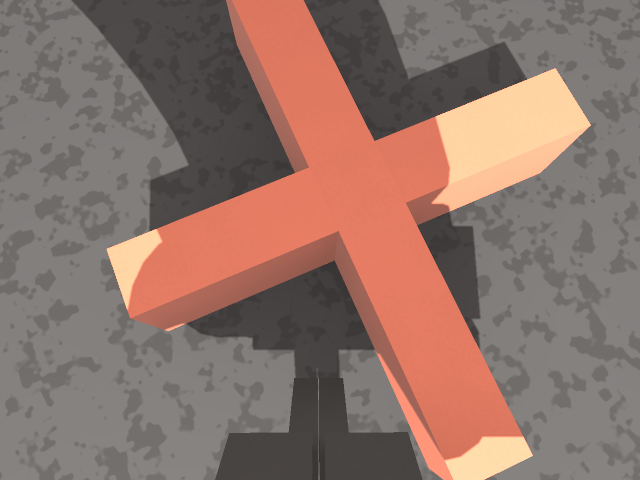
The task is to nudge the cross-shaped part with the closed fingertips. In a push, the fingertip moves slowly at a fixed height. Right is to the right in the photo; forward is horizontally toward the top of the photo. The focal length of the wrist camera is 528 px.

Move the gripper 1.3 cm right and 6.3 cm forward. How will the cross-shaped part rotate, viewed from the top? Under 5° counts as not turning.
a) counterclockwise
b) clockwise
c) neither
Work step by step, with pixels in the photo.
The push goes from (318, 396) to (363, 165).
In the photo, it goes mostly up.
The center of mass is at (352, 205).
The push's line passes through the center of mass.
Pushing up, through the center of mass, slides it with almost no turn.
Answer: c
